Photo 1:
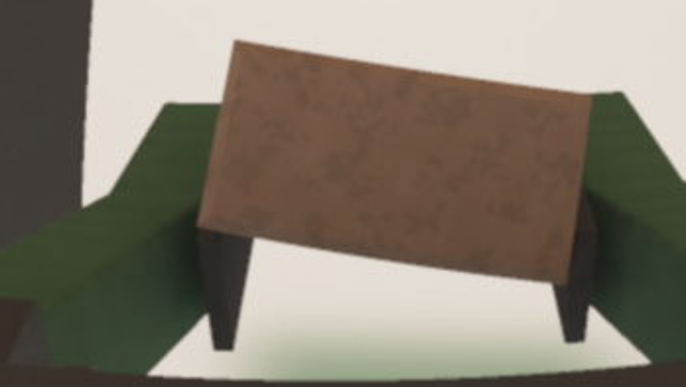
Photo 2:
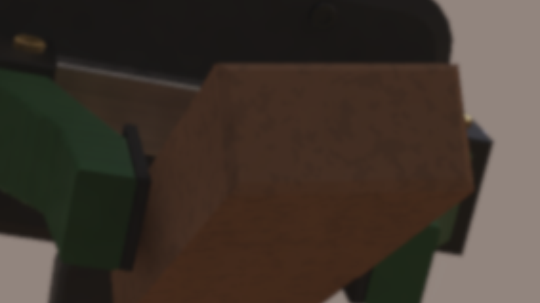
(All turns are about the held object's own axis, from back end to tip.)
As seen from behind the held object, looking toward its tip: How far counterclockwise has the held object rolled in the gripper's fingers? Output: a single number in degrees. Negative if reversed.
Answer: -11
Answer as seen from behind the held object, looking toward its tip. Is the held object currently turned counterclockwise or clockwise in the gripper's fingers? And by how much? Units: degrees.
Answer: 11° clockwise
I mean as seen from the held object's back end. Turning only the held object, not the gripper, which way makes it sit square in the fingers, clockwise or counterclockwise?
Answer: Counterclockwise
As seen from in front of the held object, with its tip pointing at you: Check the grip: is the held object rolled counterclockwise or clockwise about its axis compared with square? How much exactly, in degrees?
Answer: 11° counterclockwise
